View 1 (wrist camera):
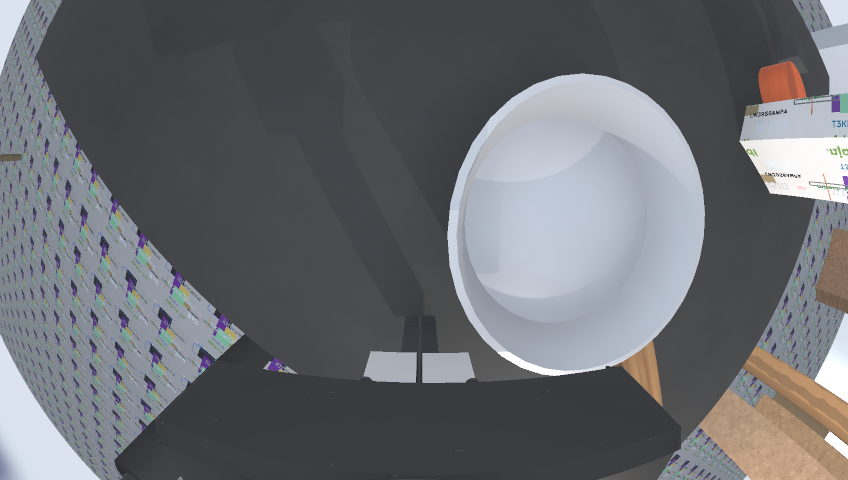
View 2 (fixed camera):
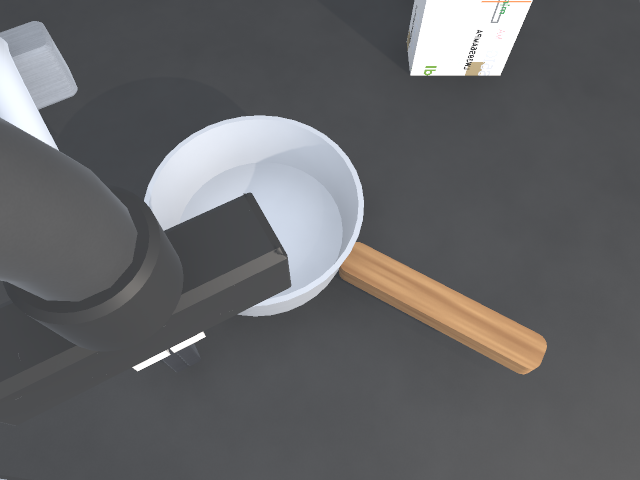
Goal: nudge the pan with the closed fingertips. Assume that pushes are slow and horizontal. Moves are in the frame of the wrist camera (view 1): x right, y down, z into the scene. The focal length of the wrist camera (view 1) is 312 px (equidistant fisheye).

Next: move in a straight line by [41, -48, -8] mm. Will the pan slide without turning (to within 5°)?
No

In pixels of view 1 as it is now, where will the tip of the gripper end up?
[498, 238]

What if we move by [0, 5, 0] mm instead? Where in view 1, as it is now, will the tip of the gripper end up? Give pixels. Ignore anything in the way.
[420, 335]

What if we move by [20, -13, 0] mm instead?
[457, 304]
